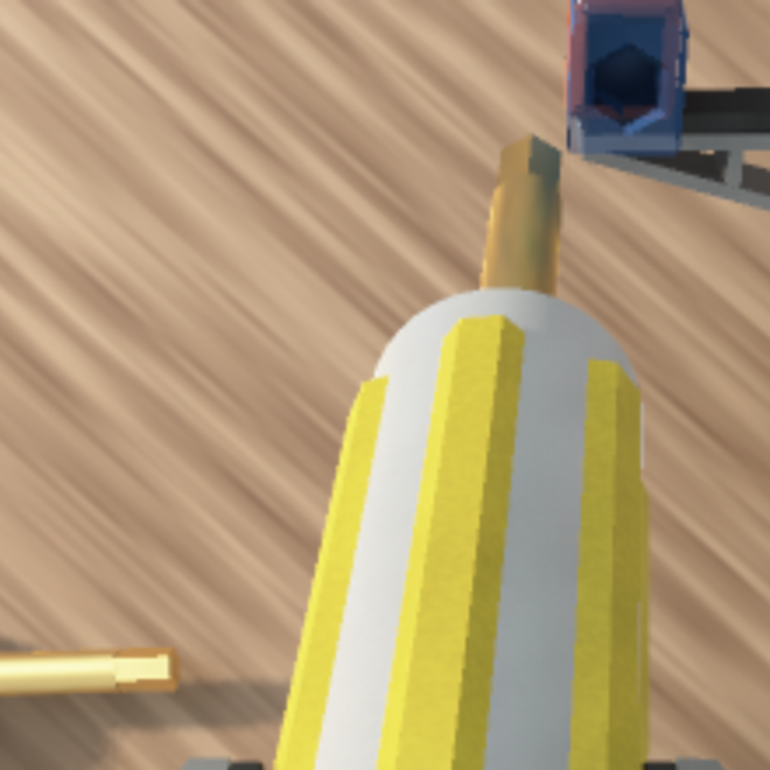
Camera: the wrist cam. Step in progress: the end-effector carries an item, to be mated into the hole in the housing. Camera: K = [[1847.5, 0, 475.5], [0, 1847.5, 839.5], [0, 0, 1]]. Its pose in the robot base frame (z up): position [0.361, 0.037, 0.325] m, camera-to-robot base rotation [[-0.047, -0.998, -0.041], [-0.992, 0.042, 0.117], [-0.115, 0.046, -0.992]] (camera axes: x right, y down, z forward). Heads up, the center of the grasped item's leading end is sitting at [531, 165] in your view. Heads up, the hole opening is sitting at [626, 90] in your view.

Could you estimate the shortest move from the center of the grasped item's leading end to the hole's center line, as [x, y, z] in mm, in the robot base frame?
[5.2, -10.9, 3.5]

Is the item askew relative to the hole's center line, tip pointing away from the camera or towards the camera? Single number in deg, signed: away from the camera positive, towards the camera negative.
-5

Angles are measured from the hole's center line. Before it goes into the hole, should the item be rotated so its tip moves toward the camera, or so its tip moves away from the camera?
It should be rotated so its tip moves away from the camera.

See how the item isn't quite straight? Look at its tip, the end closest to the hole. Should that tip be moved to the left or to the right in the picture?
Left

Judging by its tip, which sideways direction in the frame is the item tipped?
Right

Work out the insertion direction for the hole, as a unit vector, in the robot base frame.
[0.61, 0.04, -0.79]

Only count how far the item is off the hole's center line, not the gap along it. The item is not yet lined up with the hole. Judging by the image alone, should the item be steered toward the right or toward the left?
Toward the right

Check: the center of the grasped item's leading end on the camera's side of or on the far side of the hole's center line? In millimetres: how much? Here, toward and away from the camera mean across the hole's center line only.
far side, 6.6 mm

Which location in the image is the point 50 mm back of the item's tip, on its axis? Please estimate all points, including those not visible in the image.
[505, 411]

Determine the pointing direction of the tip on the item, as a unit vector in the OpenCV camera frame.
[0.07, -0.70, 0.71]

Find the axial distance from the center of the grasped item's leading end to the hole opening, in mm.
1.9 mm

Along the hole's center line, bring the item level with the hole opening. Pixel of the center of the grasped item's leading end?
[531, 158]

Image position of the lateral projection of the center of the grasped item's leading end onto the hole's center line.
[627, 96]

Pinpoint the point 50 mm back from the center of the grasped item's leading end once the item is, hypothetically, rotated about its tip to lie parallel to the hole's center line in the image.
[528, 369]
